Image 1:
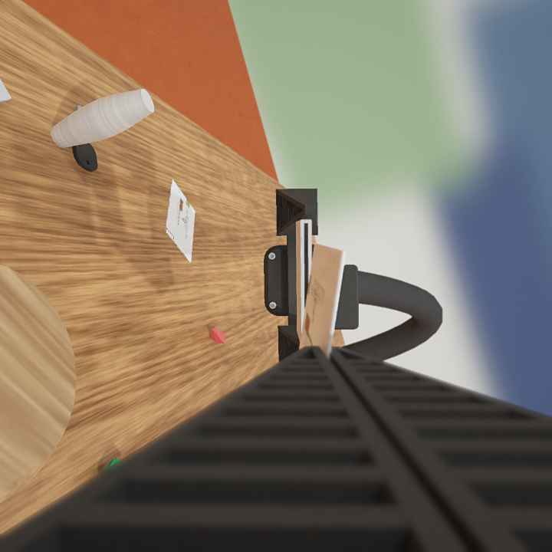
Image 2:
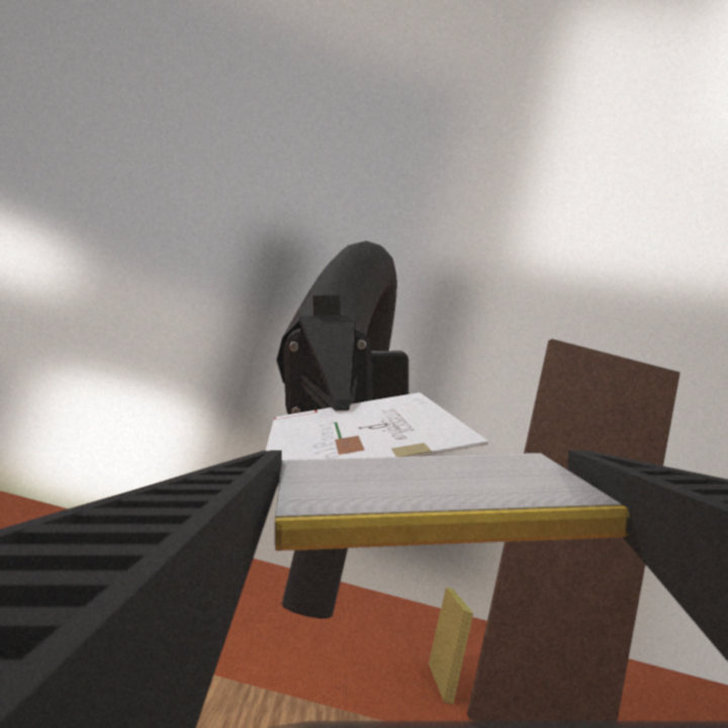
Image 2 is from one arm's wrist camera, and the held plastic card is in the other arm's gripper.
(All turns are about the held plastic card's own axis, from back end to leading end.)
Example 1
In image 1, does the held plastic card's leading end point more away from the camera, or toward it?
Away

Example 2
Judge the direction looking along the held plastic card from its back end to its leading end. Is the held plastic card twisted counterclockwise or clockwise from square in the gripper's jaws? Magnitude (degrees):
Clockwise, 7 degrees

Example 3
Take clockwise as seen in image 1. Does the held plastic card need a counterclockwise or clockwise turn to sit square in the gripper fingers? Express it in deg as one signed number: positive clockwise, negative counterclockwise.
-7

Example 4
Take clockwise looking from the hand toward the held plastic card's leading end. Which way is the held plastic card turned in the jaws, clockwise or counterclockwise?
Clockwise

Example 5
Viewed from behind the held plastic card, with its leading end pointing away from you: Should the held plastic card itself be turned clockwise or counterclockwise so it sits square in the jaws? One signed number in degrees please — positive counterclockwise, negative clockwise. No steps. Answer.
7
